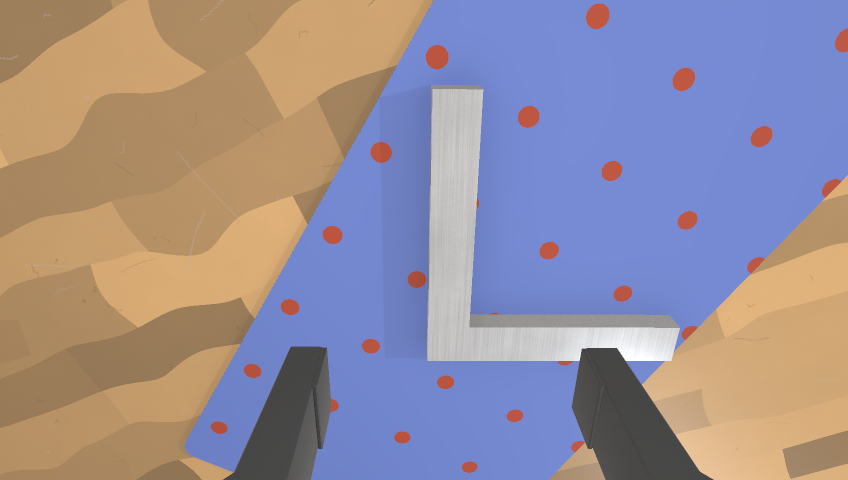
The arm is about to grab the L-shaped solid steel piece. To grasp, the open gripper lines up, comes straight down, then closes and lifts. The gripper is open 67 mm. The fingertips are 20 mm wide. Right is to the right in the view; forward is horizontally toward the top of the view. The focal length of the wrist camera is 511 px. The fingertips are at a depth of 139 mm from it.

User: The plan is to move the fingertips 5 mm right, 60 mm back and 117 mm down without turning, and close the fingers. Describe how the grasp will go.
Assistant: A finger hits the L-shaped solid steel piece on the way in.

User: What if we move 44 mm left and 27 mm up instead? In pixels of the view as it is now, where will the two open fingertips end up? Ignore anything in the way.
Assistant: (110, 461) and (415, 461)

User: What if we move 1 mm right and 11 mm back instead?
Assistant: (337, 407) and (576, 408)

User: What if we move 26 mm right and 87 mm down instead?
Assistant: (421, 242) and (578, 243)

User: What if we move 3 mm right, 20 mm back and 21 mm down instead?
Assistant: (351, 384) and (558, 385)

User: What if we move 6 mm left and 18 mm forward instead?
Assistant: (302, 321) and (562, 322)

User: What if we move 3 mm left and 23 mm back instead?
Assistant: (324, 440) and (555, 440)
